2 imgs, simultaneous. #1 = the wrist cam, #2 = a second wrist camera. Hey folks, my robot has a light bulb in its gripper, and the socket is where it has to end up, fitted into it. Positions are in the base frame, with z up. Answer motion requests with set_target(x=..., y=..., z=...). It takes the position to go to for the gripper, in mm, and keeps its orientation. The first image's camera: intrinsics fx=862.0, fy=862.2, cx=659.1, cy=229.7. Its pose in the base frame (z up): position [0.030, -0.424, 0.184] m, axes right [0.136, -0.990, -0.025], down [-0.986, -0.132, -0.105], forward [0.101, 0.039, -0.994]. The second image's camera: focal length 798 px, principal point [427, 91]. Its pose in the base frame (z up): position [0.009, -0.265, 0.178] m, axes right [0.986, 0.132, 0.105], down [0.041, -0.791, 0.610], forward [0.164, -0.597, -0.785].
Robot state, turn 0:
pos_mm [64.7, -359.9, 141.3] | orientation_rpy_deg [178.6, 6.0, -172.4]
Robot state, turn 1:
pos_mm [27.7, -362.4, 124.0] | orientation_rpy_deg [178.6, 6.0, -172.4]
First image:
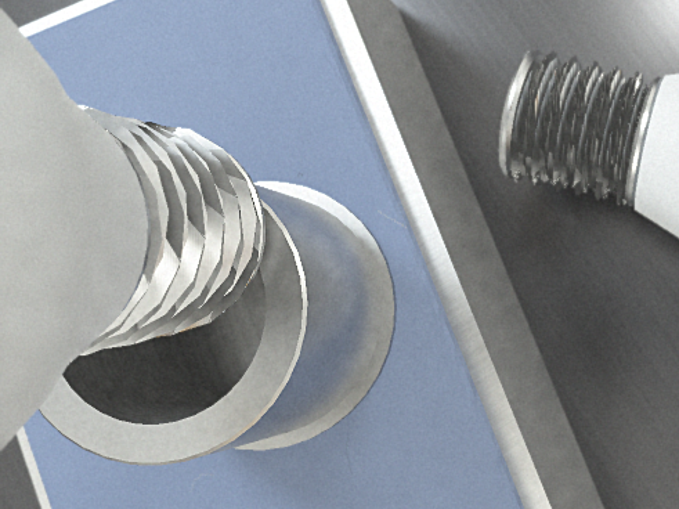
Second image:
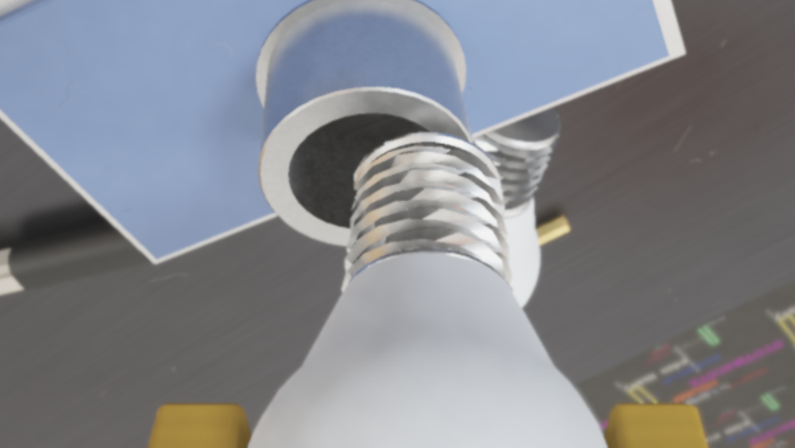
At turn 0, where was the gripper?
[64.7, -359.9, 141.3]
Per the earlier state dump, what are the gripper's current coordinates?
[27.7, -362.4, 124.0]
